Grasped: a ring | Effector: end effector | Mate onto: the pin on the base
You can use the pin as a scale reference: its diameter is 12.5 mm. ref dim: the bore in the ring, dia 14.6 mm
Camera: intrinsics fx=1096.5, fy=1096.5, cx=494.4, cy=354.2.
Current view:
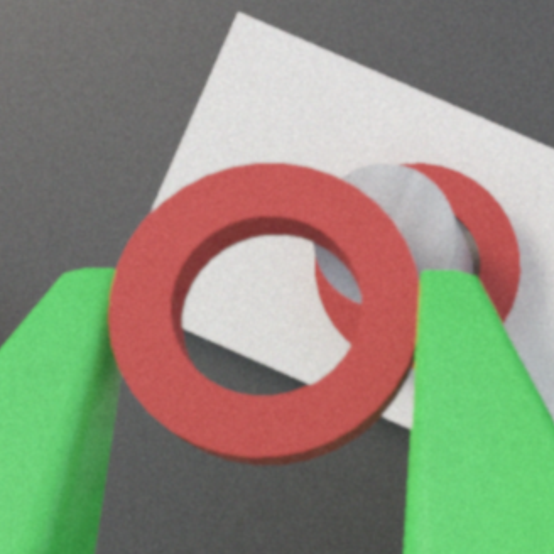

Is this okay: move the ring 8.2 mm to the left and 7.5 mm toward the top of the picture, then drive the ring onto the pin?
Not yet. That move goes the wrong way. Swing the ring's back end 4° to the left and 15° toward the bottom of the picture, pivoting on its leading end. Move the ring 8.2 mm to the right and 7.5 mm toward the top of the picture. Then guide it straight on.
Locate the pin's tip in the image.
[383, 235]
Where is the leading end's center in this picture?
[274, 320]
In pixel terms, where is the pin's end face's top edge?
[383, 163]
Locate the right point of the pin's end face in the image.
[455, 235]
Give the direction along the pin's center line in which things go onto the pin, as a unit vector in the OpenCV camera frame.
[0.02, 0.00, 1.00]
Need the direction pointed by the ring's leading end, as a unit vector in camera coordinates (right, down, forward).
[-0.06, 0.26, 0.97]
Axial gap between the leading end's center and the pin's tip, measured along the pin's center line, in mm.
Can't tell exactly when looking along the axis: probably 1 to 12 mm. A look from the side would help.
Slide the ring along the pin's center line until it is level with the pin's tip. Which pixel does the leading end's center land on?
[289, 322]
